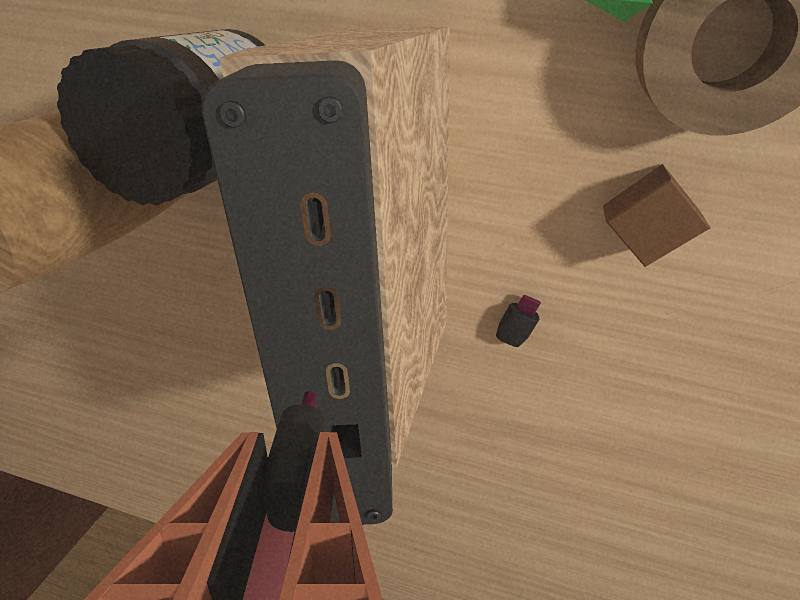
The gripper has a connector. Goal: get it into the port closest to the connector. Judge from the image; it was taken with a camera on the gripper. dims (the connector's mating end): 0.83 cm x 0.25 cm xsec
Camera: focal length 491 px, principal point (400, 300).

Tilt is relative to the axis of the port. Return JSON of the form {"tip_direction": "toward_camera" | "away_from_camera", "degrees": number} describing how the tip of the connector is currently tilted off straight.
{"tip_direction": "away_from_camera", "degrees": 1.8}

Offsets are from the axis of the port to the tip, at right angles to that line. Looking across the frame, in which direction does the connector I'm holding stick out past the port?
To the left.

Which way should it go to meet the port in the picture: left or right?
Right

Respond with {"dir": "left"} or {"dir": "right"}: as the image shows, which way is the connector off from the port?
{"dir": "left"}

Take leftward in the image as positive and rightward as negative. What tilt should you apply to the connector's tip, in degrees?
2.2°

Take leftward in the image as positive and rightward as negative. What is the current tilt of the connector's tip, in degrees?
-2.2°

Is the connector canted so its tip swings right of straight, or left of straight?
Right

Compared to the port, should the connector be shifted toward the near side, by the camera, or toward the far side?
Toward the far side, 4.6 mm.
